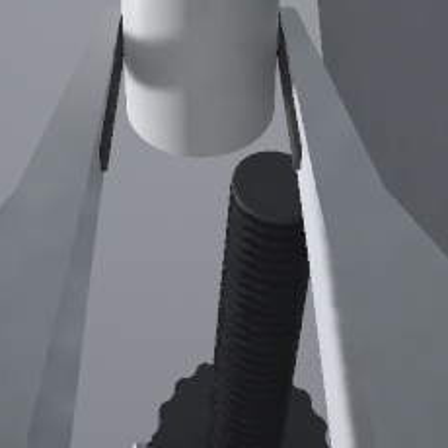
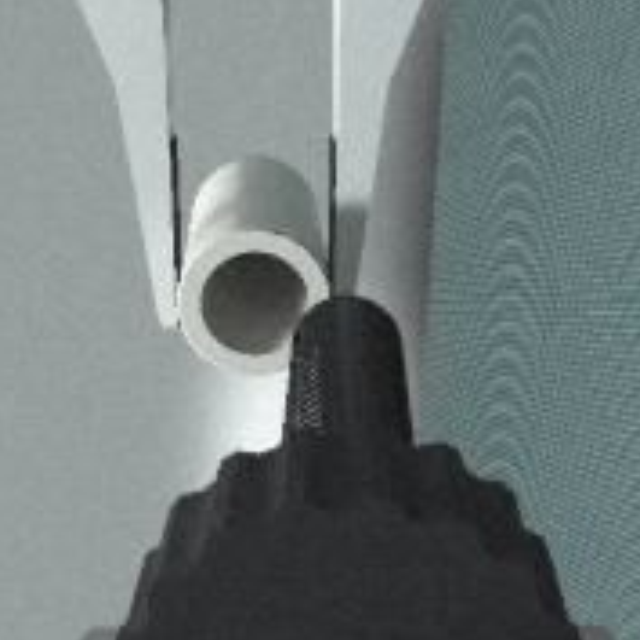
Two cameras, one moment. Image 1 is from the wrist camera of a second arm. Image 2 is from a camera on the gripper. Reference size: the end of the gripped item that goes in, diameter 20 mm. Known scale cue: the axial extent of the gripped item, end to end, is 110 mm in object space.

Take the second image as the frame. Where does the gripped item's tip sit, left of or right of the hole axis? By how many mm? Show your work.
Tip at (346, 345), hole at (255, 304)
Gap along the axis ≈ 21.8 mm
Pushed straight in, it lands at (339, 307)
Its miss has a component of 84.2 px right
Scale that way ≈ 5.21 px/mm
Offset = 84.2 / 5.21 = 16.2 mm
Answer: Right, 16.2 mm

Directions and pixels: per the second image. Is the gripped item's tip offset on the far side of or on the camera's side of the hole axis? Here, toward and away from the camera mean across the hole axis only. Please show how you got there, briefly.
The second image: tip at (346, 345), hole at (255, 304)
The first image: tip at (276, 182), hole at (200, 103)
Let g be the gap along the axis, d the offset away from the second image's camera, and s the offset to the right in the second image
s ≈ 16.2 mm
In the second image it looks 7.1 mm out along the axis: 0.31 g + 0.95 d - 0.1 s = 7.1
In the first image it looks 16.0 mm out along the axis: 0.76 g - 0.65 d + 0.05 s = 16.0
Solving: g = 21.8 mm, d = 2.1 mm
Answer: Far side

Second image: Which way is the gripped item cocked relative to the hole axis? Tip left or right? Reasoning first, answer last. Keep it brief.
Tip at (346, 345)
50 mm back along its center line: (347, 463)
If it were straight, that would be at (368, 463)
The difference has a component of 20.7 px left
At about 7.0 px/mm, that's 20.7 / 7.0 = 3.0 mm
Its rear end leans asin(3.0 / 50) = 3° that way, so its tip points right
Answer: Right

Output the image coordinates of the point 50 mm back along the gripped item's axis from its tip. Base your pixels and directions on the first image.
(256, 340)

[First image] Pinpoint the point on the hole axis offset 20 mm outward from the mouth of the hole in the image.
(200, 179)

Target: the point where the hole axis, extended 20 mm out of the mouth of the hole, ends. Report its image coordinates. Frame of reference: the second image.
(254, 338)

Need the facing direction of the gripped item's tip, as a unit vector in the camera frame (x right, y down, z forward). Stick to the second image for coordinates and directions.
[0.00, -0.35, 0.94]

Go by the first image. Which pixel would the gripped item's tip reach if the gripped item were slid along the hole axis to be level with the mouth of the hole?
(280, 100)
